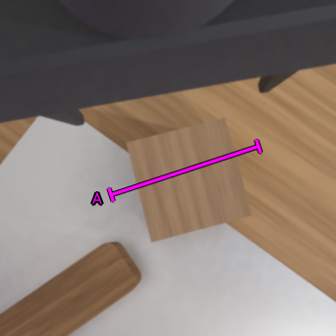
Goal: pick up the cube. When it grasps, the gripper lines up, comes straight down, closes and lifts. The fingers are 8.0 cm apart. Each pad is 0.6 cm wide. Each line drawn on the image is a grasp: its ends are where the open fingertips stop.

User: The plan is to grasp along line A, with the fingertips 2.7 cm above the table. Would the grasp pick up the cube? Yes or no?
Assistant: Yes
